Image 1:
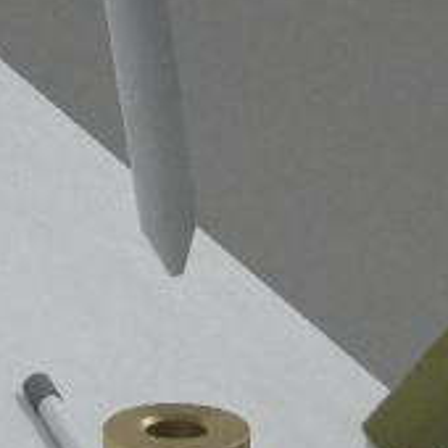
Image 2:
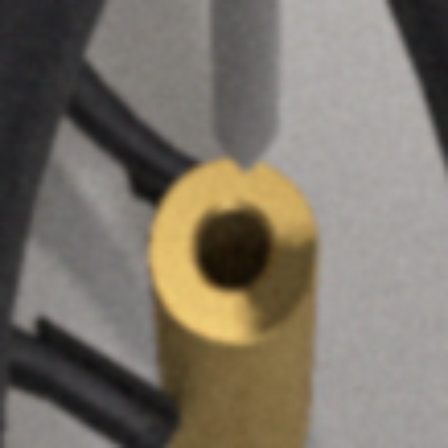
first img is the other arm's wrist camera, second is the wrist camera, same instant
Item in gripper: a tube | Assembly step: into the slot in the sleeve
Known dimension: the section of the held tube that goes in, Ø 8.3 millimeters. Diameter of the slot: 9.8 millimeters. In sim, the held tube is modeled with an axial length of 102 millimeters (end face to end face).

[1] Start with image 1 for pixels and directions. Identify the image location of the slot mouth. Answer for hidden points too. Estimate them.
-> (176, 425)
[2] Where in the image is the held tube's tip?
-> (176, 274)
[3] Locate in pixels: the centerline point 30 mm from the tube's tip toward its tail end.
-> (144, 54)
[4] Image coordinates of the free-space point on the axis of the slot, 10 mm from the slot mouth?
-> (177, 362)
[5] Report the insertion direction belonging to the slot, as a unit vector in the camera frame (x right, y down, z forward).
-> [-0.01, 0.94, 0.34]
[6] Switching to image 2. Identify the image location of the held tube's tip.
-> (245, 164)
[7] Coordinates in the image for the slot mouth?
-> (233, 245)
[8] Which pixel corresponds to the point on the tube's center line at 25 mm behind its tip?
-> (246, 18)
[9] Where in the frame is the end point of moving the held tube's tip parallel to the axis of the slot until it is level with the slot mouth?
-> (246, 250)
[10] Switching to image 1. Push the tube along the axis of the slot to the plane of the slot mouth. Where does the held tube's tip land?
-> (174, 421)
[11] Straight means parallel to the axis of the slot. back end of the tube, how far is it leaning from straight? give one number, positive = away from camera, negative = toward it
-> -5°
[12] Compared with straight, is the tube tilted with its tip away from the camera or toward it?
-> It's tilted with its tip away from the camera.
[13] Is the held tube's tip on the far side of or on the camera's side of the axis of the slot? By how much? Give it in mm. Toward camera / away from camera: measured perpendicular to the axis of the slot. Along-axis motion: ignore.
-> far side, 2 mm
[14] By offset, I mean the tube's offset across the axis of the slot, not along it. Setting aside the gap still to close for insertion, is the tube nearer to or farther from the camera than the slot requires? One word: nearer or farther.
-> farther
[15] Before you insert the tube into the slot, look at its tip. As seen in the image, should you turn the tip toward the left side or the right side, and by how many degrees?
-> The left side, 9 degrees
